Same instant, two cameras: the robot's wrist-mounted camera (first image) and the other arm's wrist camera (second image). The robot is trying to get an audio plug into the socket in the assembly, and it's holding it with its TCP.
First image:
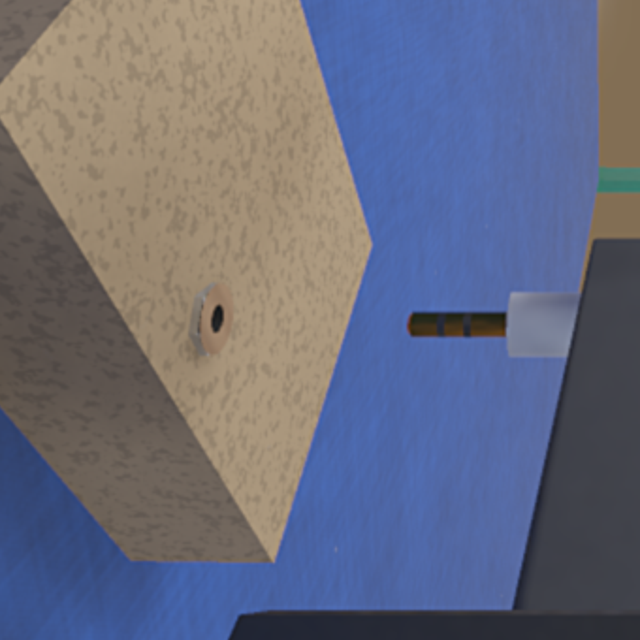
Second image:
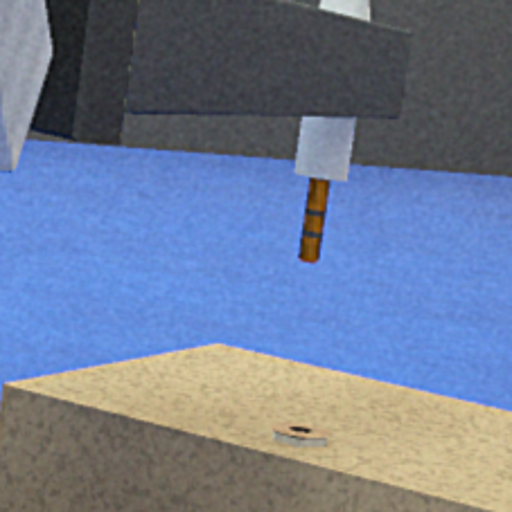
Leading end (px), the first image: [409, 324]
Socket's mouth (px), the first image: [217, 318]
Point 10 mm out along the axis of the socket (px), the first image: [288, 319]
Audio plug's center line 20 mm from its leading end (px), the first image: [555, 324]
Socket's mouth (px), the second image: [300, 430]
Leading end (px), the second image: [308, 262]
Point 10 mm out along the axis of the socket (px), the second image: [308, 370]
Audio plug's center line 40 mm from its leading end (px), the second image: [343, 14]
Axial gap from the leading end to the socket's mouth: 27.7 mm
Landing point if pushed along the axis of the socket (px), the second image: [286, 429]
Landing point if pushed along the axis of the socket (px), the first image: [208, 322]
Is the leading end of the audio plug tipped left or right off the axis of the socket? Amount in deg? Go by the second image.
Left, 1°
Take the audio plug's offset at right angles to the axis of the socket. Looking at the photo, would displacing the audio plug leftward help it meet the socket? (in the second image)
No
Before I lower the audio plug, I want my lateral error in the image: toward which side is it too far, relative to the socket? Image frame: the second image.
The left.
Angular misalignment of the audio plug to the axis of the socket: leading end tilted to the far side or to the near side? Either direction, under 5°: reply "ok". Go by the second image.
ok
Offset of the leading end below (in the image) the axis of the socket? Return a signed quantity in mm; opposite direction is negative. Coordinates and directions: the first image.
+0.5
